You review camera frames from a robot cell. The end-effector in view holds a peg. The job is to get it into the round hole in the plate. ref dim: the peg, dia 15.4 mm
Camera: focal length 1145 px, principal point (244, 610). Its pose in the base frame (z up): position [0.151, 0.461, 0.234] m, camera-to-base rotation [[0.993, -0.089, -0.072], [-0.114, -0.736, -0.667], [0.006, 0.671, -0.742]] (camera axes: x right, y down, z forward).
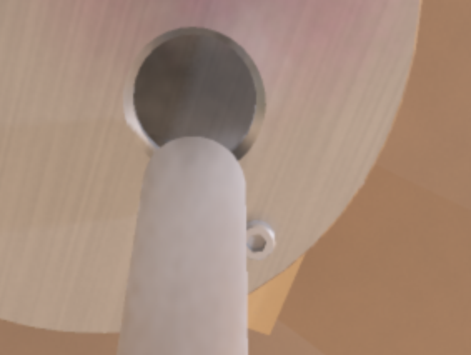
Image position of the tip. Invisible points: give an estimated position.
(194, 183)
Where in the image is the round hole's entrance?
(194, 104)
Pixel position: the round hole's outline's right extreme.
(256, 110)
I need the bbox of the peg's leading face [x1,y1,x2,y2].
[156, 145, 232, 219]
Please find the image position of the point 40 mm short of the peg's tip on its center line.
(185, 314)
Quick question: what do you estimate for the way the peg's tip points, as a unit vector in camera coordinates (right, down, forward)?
[0.00, -0.68, 0.73]
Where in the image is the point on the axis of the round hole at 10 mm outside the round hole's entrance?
(192, 128)
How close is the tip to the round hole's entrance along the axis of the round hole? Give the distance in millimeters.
8.1 mm
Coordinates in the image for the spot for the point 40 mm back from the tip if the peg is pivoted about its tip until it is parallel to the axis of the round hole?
(185, 310)
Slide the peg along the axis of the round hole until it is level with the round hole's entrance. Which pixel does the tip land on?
(195, 162)
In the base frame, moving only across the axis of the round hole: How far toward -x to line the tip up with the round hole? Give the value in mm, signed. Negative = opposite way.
-1.1
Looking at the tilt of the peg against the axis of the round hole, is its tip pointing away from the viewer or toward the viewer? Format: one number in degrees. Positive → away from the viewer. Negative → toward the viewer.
-0.7
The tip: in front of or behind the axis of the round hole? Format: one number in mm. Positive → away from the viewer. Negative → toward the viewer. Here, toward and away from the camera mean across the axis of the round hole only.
8.7
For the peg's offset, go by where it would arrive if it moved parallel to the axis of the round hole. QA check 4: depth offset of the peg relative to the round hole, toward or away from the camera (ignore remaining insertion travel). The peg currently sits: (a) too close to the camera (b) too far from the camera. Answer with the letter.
b
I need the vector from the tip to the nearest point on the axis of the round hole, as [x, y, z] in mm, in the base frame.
[1.1, 8.7, 0.0]
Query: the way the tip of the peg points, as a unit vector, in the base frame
[0.00, 0.01, -1.00]
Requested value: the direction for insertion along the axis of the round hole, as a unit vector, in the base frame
[0.00, 0.00, -1.00]
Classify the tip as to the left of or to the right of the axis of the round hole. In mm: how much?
right, 0.8 mm
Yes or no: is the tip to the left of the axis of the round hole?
no
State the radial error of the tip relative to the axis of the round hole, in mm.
8.8 mm
